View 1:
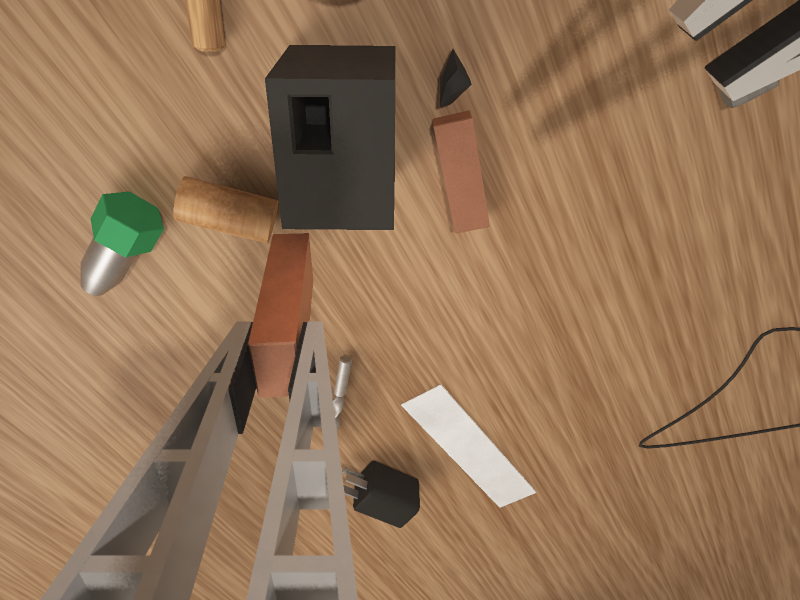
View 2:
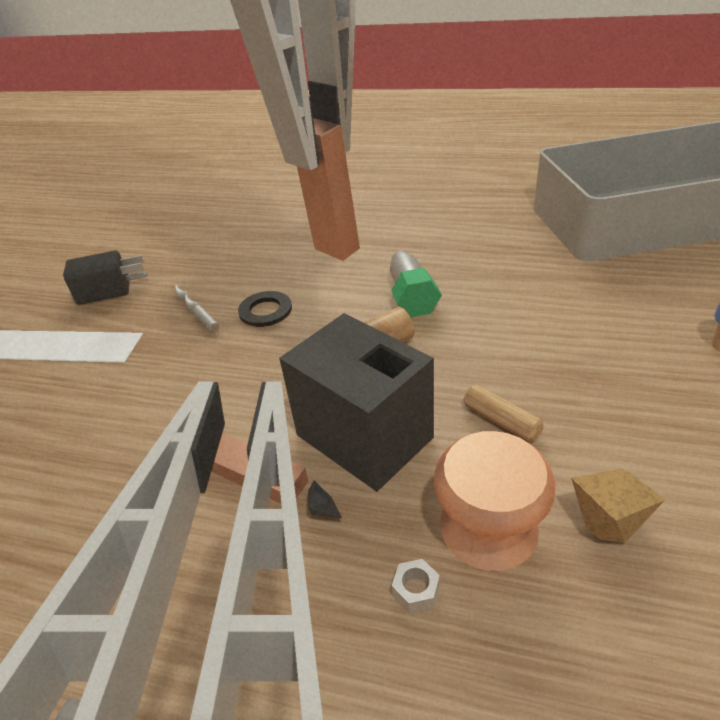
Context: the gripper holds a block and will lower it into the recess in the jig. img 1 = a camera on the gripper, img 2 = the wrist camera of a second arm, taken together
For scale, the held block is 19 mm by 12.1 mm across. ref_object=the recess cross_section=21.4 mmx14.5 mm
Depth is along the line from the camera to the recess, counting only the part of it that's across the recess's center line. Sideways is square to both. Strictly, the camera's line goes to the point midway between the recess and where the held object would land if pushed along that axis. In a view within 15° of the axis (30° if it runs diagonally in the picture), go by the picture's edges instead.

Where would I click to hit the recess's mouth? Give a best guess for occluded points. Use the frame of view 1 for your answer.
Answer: [311, 125]
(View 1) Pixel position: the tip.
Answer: [293, 257]
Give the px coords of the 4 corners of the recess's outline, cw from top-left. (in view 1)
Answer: [290, 97], [328, 98], [331, 151], [295, 151]
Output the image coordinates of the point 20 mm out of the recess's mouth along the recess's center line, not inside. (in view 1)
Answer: [304, 142]
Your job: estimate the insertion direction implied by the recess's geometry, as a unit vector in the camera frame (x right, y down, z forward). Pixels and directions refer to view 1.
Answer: [0.00, -0.57, 0.82]
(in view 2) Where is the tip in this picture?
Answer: [337, 249]
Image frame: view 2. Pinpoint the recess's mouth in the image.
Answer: [386, 360]
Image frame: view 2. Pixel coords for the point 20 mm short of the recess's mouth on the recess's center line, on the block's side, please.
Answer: [384, 330]
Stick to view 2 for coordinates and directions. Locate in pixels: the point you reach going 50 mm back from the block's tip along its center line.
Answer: [318, 149]
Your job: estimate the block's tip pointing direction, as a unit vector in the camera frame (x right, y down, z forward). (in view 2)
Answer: [0.13, 0.71, 0.69]
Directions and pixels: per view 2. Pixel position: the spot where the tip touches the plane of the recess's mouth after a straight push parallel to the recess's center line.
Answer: [348, 337]
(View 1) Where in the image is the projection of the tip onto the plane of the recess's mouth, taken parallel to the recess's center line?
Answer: [312, 192]
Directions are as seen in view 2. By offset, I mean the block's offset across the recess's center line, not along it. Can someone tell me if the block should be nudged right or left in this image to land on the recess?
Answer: It should be nudged right.
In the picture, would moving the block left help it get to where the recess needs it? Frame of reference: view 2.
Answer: No
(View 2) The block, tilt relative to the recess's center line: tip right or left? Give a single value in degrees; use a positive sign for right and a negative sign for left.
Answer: 3
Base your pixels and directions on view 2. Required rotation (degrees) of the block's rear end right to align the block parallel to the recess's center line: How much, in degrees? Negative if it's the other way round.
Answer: 3
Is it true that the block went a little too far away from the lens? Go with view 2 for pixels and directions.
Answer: Yes
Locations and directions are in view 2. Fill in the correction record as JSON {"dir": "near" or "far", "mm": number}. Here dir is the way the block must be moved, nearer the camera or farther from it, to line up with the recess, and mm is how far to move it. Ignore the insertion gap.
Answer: {"dir": "near", "mm": 21.8}
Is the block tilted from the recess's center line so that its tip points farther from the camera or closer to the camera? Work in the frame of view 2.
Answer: farther
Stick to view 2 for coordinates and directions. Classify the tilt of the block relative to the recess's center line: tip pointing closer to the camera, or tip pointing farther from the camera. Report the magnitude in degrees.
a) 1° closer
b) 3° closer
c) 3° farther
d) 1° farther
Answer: c
